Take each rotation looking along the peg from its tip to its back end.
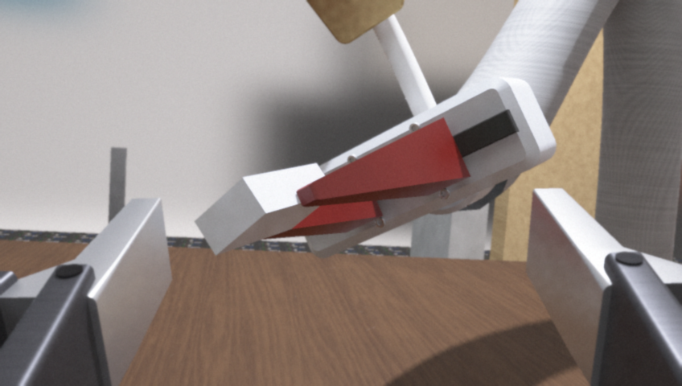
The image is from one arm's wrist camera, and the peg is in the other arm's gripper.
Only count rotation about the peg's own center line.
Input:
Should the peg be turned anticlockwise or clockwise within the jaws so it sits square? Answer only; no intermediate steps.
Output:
Clockwise
